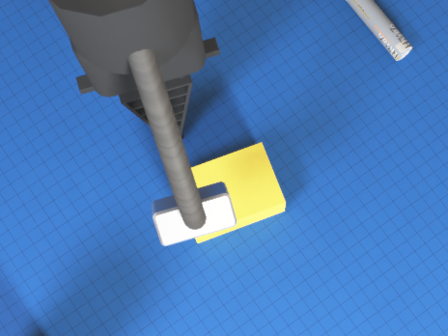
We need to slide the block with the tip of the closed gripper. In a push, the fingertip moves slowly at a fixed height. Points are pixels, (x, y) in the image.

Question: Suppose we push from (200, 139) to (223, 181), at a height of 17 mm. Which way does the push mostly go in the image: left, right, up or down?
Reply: down

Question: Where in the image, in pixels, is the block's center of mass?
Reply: (229, 193)

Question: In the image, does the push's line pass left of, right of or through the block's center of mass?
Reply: Through it

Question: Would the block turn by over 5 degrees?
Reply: No.
